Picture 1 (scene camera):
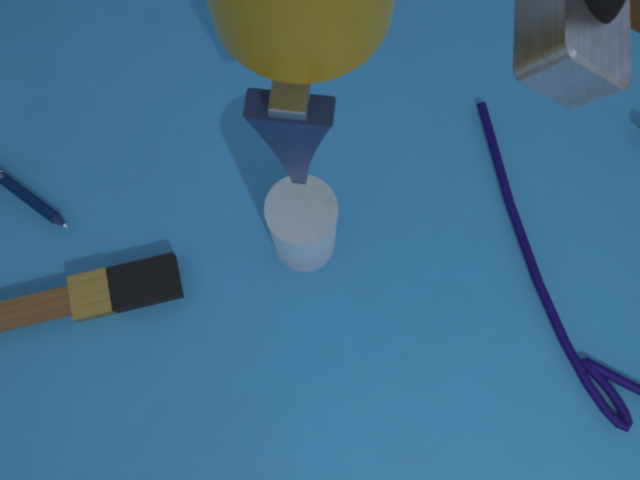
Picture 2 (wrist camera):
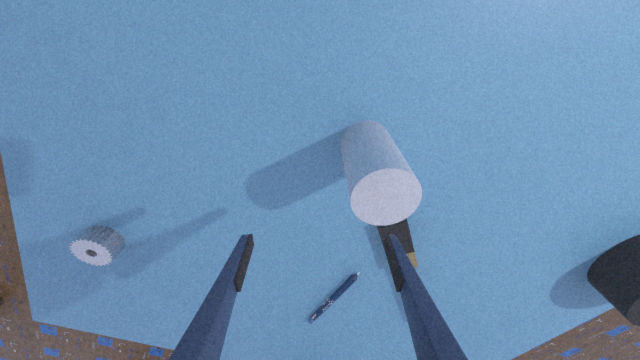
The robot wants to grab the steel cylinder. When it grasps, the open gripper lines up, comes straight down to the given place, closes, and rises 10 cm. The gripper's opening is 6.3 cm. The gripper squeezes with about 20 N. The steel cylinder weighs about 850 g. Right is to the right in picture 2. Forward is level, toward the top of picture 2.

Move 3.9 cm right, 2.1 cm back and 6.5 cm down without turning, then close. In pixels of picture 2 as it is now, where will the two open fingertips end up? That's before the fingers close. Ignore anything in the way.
(329, 194) and (413, 194)

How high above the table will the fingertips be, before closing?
4.6 cm

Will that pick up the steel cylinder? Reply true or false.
false

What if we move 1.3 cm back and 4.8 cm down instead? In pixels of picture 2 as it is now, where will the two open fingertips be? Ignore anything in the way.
(272, 200) and (365, 200)

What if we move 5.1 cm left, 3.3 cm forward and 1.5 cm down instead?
(139, 163) and (276, 163)

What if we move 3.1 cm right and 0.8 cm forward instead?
(318, 226) and (453, 226)

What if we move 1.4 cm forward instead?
(248, 216) and (387, 217)

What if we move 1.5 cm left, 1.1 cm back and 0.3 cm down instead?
(229, 251) and (351, 251)

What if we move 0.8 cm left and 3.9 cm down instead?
(255, 192) and (357, 192)
